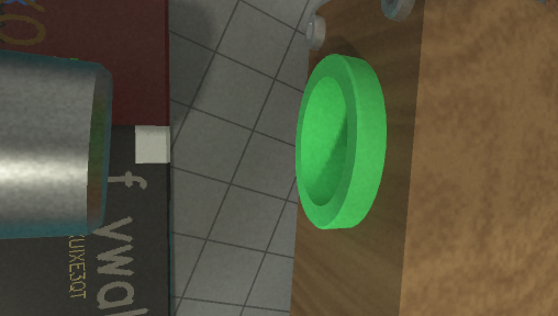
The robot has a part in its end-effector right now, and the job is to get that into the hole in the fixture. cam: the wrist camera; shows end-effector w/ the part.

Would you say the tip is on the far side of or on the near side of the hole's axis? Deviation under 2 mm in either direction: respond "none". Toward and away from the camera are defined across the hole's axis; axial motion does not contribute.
none

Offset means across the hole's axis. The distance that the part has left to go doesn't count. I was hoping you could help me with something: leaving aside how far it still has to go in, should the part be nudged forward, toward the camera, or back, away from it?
back

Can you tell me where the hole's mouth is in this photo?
[321, 141]

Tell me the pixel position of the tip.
[107, 149]

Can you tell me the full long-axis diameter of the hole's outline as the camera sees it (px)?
130 px

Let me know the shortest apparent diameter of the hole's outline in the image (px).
46 px

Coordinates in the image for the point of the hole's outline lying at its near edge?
[347, 141]

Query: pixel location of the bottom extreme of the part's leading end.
[102, 223]

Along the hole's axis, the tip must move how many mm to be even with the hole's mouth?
25.7 mm

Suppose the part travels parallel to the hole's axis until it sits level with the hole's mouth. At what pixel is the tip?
[323, 159]

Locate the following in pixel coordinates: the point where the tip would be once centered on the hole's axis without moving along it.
[109, 125]
